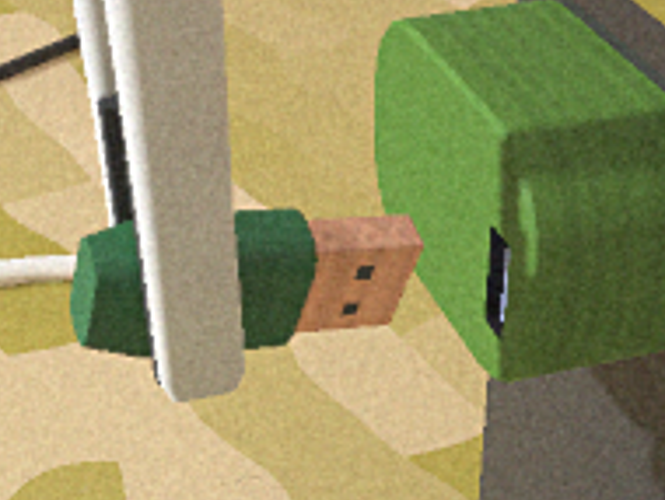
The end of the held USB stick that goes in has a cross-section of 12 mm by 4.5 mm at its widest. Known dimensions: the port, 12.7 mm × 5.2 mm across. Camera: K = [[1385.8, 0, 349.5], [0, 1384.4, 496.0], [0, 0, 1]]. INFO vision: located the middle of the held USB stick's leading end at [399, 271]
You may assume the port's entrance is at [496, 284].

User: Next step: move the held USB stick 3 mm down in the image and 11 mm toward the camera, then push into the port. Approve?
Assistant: No. That move goes the wrong way. Tilt the held USB stick's back end 5.5° down in the image and 10.0° away from the camera, pivoting on its tip. Twist it 17.4° counterclockwise, as seen from its back end. Shift the held USB stick 3 mm down in the image and 11 mm away from the camera. Then slide it straight in.
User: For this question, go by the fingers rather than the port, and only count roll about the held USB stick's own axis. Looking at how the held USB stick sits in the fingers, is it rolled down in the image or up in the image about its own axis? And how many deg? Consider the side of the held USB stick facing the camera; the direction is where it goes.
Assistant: Down, 21.4°
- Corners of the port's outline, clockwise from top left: [491, 223], [509, 246], [501, 343], [484, 319]
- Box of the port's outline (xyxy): [484, 223, 509, 343]
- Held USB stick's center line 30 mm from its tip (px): [115, 290]
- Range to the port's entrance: 15.9 cm
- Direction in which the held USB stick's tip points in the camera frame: [0.90, -0.13, 0.41]
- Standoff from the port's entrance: 14 mm
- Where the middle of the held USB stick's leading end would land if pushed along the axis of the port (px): [528, 247]
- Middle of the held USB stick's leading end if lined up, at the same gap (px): [376, 306]
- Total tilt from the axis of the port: 11.4°
